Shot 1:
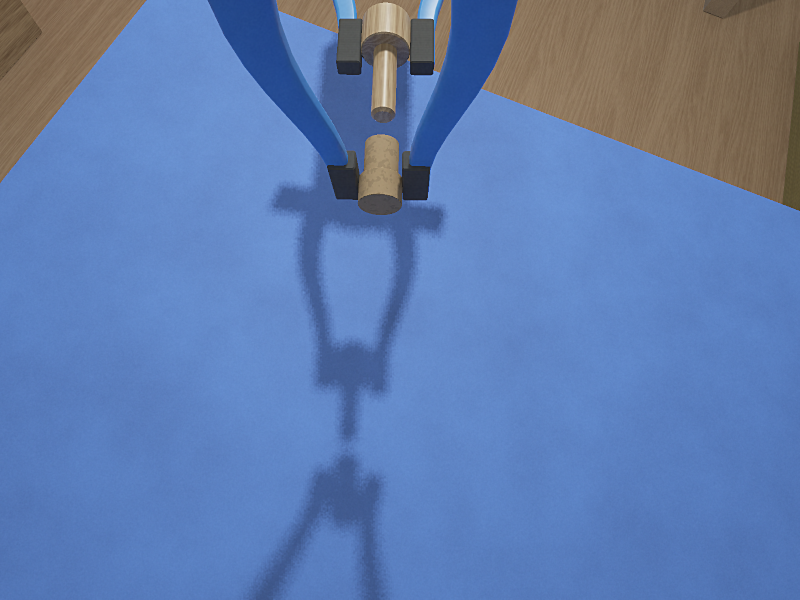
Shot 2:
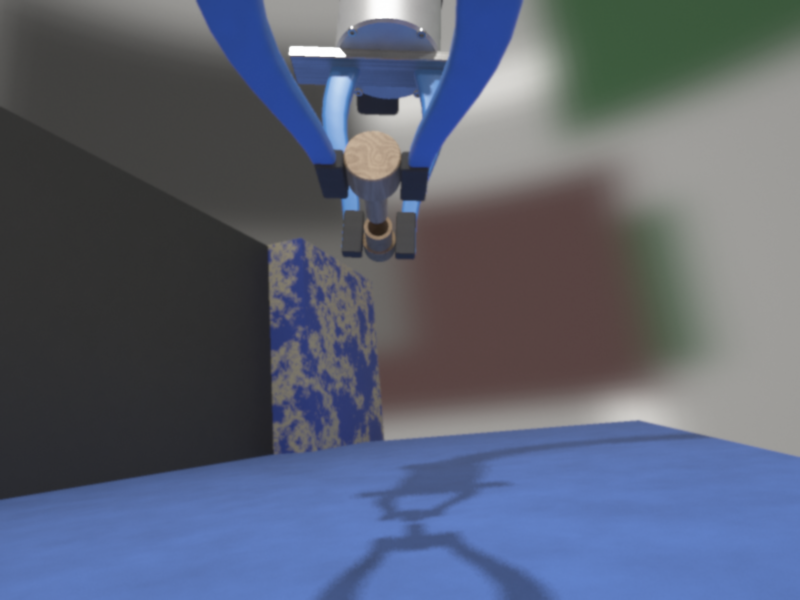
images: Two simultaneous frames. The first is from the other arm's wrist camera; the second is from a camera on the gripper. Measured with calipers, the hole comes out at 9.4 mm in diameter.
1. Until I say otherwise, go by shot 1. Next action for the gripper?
It's lined up and straight, so push it straight in.
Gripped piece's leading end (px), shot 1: (383, 117)
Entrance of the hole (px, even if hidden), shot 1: (382, 144)
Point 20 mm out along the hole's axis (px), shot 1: (383, 98)
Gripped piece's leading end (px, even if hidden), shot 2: (377, 214)
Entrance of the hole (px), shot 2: (378, 226)
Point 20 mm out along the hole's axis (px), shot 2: (376, 205)
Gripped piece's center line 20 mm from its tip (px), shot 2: (375, 191)
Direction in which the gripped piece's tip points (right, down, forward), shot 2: [-0.01, 0.28, 0.96]
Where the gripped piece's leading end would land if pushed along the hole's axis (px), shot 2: (378, 226)
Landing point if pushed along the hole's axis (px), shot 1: (382, 144)
